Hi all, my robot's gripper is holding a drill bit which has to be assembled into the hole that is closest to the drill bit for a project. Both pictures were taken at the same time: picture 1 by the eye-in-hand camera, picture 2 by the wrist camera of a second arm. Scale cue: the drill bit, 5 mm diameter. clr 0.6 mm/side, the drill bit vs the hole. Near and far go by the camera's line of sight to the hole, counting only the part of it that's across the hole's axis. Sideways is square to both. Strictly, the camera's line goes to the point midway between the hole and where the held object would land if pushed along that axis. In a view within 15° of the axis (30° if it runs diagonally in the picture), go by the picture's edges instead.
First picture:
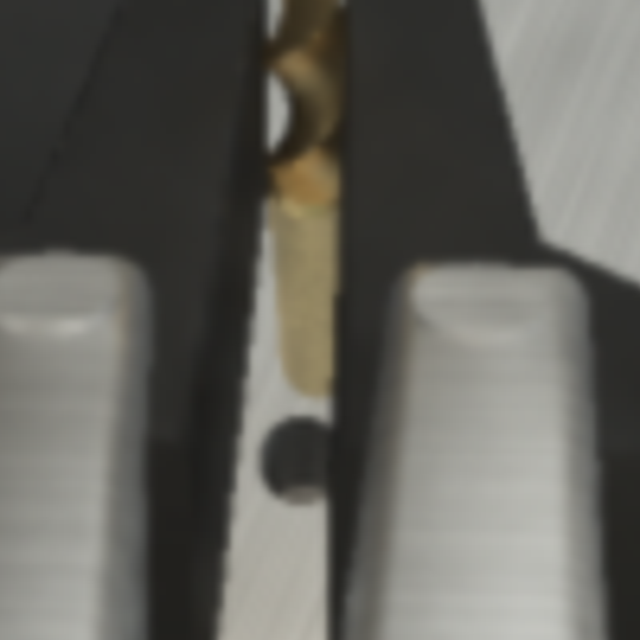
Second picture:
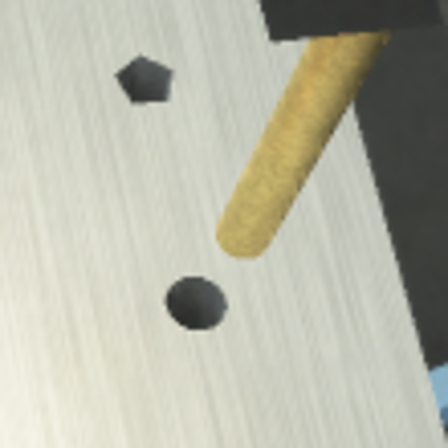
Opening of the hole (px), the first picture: (301,460)
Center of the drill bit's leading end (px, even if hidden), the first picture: (317,362)
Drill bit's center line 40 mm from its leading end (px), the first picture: (307,102)
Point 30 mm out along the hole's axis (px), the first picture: (291,307)
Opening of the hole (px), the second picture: (196,303)
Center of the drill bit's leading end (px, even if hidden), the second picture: (241,238)
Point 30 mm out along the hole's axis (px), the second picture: (298,107)
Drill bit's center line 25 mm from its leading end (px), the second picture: (344,44)
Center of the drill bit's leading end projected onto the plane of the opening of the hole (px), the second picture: (196,323)
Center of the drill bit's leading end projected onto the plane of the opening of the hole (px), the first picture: (320,433)

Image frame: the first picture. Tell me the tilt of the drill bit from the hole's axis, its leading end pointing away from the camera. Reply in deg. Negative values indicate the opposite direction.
0

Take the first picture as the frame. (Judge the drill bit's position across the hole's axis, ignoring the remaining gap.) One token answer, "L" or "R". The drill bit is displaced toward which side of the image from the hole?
R

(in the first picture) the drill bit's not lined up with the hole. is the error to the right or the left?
to the right

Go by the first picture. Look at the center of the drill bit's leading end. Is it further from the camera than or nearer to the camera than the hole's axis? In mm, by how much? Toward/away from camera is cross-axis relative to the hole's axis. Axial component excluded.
Further, 1.7 mm

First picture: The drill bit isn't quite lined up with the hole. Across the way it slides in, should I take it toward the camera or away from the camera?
toward
